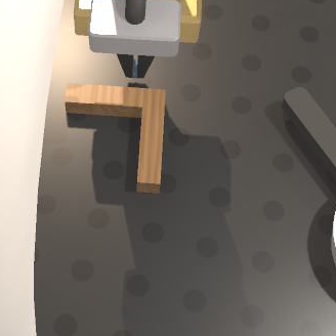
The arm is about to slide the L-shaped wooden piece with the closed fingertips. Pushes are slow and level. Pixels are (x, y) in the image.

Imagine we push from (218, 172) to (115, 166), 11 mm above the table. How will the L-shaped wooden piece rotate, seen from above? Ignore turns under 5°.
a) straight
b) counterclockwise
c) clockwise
c
